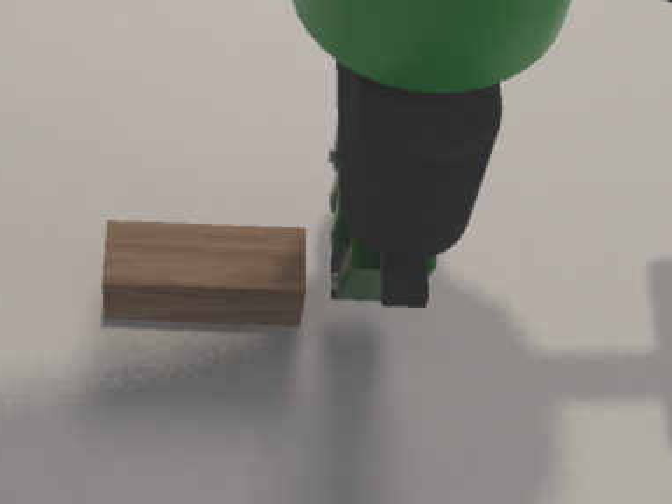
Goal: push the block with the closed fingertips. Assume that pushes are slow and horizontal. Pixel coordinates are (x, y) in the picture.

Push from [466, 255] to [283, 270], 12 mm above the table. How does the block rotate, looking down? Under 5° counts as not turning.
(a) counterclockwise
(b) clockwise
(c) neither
c
